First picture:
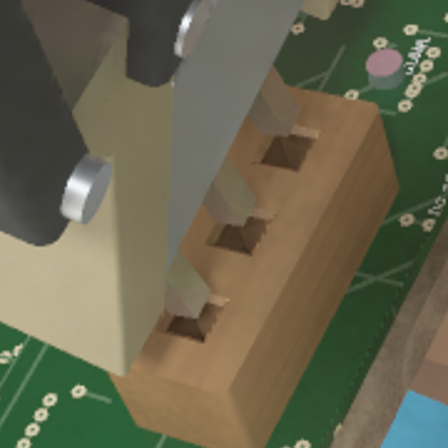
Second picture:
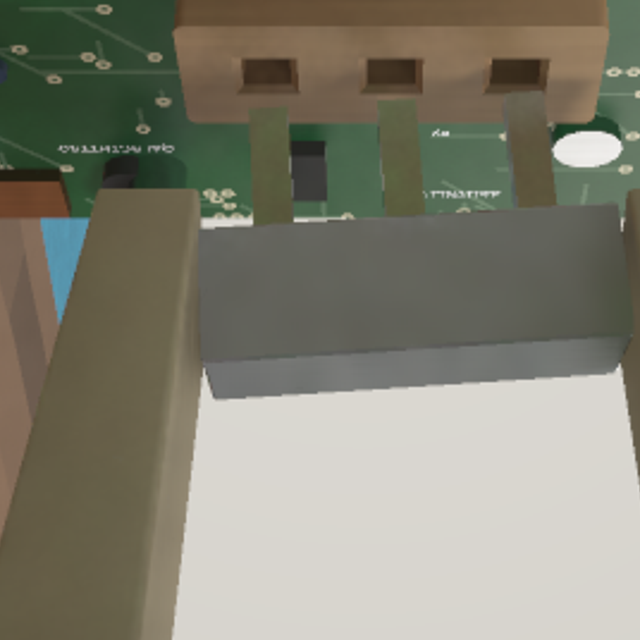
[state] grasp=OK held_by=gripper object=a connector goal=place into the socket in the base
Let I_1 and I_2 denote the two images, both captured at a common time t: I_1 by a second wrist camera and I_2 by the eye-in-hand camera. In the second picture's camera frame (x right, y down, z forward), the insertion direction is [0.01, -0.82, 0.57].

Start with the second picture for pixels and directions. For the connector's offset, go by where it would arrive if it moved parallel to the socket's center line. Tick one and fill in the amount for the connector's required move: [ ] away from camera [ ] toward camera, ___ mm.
Away from camera, 1 mm
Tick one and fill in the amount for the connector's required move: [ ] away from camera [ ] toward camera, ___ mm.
Away from camera, 1 mm
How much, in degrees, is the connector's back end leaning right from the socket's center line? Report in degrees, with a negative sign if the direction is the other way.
3.9
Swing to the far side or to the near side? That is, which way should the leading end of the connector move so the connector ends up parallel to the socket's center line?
Far side
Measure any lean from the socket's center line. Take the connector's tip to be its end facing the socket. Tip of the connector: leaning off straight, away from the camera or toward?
Toward
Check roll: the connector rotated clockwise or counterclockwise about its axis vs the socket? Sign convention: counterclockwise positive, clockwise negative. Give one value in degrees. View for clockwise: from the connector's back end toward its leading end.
0.0
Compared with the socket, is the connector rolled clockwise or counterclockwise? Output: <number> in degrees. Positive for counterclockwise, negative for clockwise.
0.0
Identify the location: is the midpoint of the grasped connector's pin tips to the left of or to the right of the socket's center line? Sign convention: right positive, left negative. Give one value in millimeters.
0
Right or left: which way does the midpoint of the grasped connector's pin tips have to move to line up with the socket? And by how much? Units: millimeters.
0 mm
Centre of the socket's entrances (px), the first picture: (240, 228)
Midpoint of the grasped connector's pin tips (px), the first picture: (236, 210)
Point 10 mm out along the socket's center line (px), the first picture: (217, 171)
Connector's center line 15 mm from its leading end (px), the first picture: (175, 124)
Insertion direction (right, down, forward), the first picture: [0.29, 0.50, 0.82]
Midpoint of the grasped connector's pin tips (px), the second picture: (396, 107)
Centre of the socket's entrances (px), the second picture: (390, 76)
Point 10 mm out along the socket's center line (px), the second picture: (391, 165)
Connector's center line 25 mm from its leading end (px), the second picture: (417, 366)
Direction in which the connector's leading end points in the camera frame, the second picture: [-0.07, -0.90, 0.43]
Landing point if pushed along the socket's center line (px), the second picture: (395, 71)
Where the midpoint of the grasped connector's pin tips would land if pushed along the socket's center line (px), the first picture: (245, 233)
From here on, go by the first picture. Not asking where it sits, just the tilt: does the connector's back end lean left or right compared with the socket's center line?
Left
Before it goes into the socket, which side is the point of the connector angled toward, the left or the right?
It's angled toward the right.
